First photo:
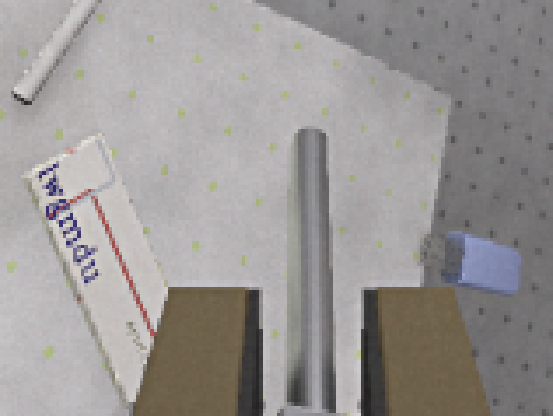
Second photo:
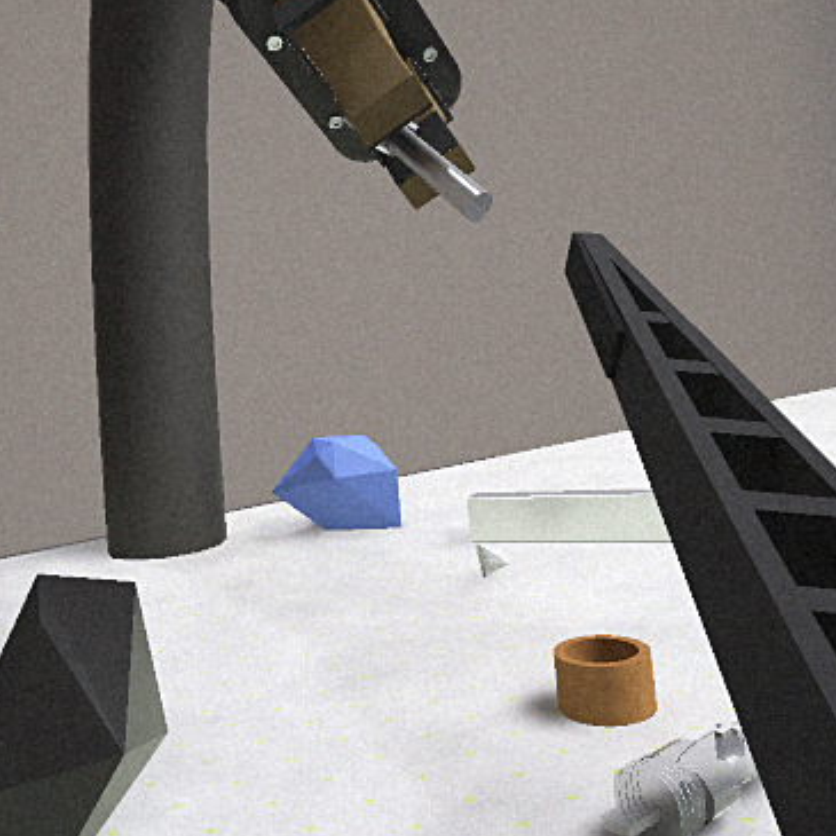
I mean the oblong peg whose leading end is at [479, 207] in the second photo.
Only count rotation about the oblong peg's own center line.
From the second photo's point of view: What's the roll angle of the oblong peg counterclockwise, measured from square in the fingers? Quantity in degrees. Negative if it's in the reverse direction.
20
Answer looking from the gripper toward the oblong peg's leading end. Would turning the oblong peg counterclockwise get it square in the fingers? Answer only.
Yes
